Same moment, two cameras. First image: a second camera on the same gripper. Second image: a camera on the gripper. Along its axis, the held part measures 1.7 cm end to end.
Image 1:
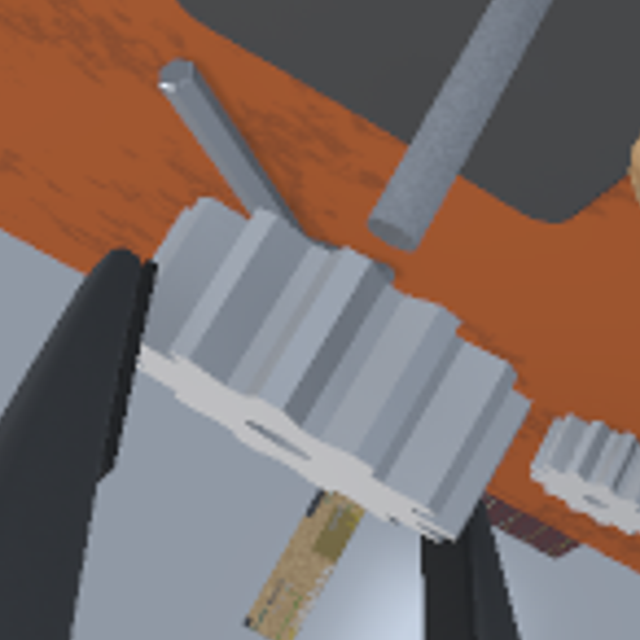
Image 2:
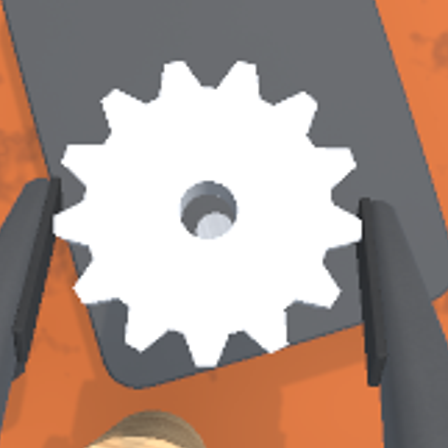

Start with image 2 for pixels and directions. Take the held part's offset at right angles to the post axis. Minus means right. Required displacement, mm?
-1 mm
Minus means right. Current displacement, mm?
1 mm
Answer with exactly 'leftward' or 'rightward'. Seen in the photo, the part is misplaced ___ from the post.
leftward
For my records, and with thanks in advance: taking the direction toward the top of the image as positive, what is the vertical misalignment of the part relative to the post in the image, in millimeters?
+2 mm
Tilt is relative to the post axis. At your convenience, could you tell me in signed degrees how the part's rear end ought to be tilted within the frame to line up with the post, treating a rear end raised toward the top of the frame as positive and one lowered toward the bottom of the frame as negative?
-3.4°
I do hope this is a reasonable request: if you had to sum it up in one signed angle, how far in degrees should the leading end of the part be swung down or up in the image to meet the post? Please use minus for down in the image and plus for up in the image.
+3.4°
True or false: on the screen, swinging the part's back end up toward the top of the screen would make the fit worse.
True
